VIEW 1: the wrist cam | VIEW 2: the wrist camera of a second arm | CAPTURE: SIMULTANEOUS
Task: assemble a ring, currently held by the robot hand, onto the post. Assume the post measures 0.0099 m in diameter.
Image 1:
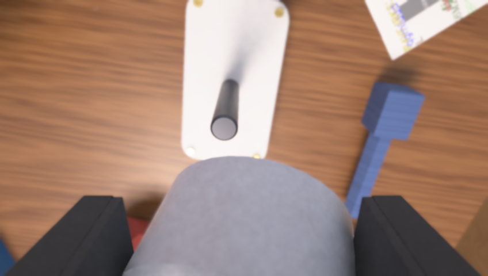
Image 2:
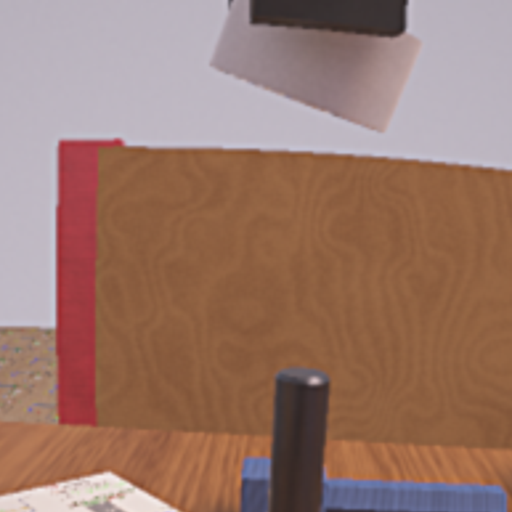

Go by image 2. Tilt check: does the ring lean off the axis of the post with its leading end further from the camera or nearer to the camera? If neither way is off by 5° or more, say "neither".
Further
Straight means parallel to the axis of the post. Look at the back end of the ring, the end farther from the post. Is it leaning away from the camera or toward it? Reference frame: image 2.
Toward it
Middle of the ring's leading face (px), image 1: (256, 220)
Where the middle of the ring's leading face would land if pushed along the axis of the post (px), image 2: (284, 361)
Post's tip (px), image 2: (303, 372)
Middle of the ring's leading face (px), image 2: (297, 96)
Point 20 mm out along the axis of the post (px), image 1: (219, 156)
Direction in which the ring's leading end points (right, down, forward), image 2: [-0.34, 0.82, 0.47]
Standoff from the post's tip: 49.2 mm
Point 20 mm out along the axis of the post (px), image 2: (309, 259)
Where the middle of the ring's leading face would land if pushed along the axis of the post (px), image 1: (250, 124)
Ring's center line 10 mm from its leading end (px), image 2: (317, 46)
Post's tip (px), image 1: (224, 128)
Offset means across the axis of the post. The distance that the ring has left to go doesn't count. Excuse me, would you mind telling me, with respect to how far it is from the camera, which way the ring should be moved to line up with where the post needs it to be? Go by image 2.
Nearer the camera
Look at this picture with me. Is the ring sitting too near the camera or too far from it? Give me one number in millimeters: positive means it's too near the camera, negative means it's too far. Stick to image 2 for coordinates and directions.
-8.4 mm
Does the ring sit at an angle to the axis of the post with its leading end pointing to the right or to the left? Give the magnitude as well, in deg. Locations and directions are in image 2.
Left, 18.8°
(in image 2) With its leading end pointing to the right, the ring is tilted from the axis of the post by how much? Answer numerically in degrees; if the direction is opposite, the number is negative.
-18.8
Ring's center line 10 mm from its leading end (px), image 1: (243, 272)
